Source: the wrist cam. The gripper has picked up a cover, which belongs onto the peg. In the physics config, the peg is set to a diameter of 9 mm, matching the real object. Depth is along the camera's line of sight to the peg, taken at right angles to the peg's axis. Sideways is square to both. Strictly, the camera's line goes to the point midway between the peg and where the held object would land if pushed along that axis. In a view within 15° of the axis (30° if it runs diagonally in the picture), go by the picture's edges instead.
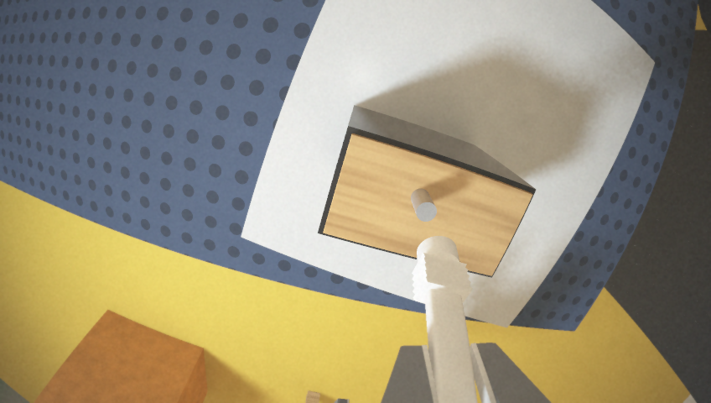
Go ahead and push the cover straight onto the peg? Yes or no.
No. Tilt the cover's tail end 8° right and 8° to the near side, pivoting on its leading end. Move the cover 2 mm right and 4 mm to the near side. Then push it straight on.
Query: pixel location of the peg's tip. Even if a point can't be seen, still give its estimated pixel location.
(426, 212)
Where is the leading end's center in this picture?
(436, 251)
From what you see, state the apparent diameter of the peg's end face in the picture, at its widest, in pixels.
21 px
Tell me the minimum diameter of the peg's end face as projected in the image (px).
19 px
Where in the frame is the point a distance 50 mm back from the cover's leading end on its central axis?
(452, 375)
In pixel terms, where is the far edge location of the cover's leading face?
(442, 264)
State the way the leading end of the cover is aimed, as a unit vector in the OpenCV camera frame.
[0.09, -0.53, 0.84]
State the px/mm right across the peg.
2.4
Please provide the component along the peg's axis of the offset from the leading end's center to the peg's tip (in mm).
24 mm
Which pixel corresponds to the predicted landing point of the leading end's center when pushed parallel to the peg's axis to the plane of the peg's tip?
(425, 222)
